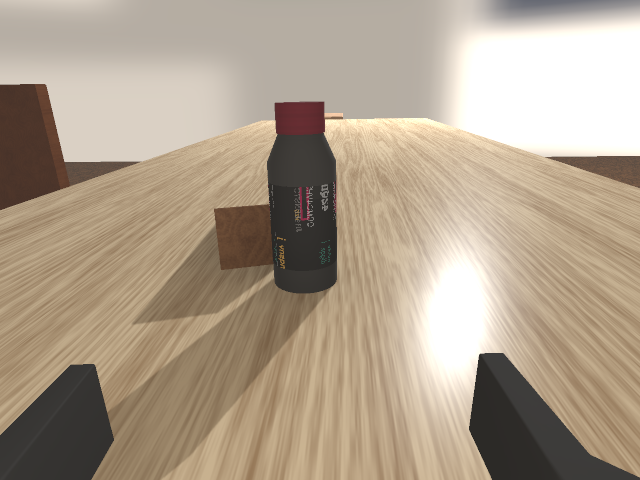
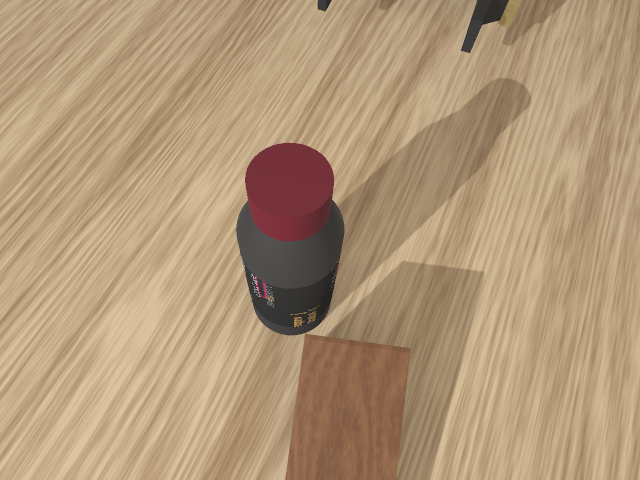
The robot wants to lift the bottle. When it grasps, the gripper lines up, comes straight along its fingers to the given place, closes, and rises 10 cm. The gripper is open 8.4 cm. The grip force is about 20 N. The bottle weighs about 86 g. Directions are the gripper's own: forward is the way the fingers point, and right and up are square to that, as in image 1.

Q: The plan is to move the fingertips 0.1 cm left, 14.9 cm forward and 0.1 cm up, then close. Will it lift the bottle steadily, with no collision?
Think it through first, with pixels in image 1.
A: Open fingertips: (228, 214) and (375, 210)
Their height above the table: 4.9 cm
Way in: clear.
The fingers overlap it by 0.5 cm from their tips.
They only catch its edge, so the first finger pushes it aside.
Answer: No

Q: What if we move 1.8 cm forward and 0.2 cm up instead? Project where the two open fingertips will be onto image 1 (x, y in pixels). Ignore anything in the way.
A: (134, 350) and (448, 342)

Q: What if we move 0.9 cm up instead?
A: (97, 372) and (477, 362)
